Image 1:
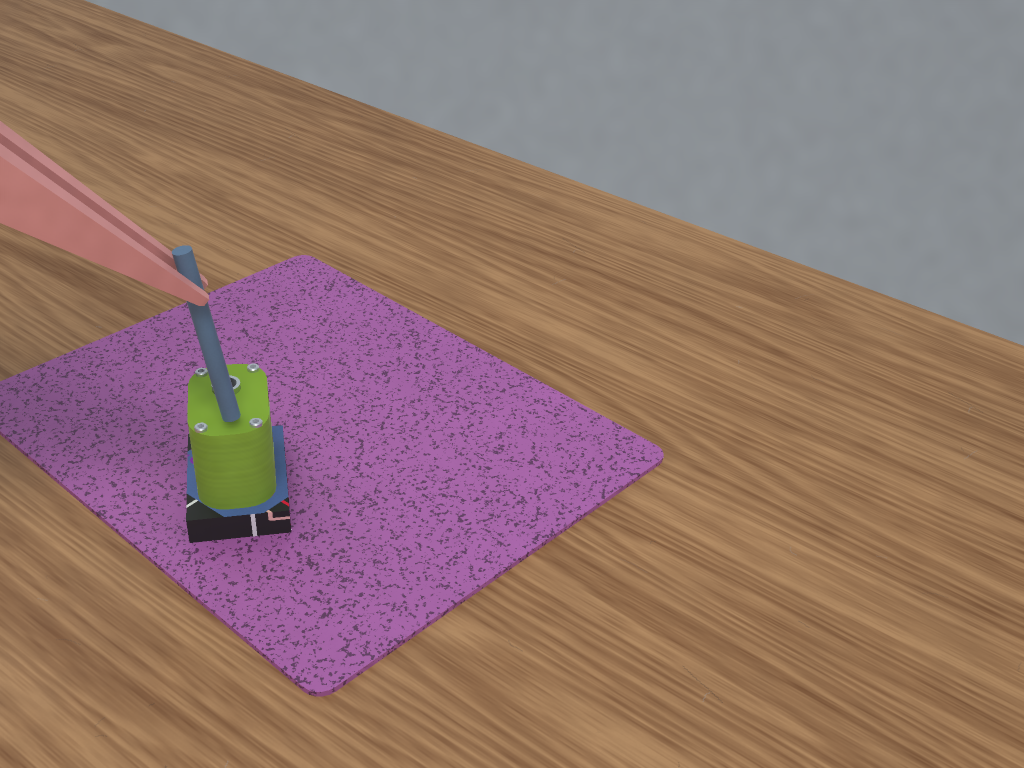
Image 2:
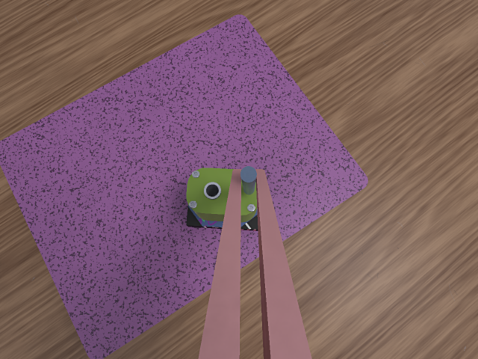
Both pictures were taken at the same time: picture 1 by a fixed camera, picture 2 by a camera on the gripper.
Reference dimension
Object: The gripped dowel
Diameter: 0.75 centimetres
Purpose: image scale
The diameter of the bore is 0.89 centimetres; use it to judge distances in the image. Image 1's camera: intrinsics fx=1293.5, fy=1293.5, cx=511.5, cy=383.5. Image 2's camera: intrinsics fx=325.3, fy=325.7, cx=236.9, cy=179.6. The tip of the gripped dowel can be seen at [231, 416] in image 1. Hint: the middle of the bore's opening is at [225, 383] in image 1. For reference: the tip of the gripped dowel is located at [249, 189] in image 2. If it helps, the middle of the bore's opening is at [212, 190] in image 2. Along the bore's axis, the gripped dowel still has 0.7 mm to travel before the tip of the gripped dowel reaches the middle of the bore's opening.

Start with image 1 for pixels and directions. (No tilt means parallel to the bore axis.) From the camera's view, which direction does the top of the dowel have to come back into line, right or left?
Right
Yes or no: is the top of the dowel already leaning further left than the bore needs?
yes
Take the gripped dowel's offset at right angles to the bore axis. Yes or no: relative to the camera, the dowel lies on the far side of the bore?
No
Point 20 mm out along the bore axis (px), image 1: [221, 343]
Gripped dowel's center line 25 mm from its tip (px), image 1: [216, 365]
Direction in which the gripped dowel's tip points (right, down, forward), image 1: [0.12, 0.82, 0.57]
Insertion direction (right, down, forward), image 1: [-0.03, 0.82, 0.57]
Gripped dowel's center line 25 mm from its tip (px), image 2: [248, 185]
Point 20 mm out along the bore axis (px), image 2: [209, 183]
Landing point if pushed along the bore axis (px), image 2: [249, 189]
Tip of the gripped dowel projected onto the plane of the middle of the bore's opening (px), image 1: [231, 417]
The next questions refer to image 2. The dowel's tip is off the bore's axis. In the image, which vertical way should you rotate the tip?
Down
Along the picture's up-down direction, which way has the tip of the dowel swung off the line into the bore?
Upward
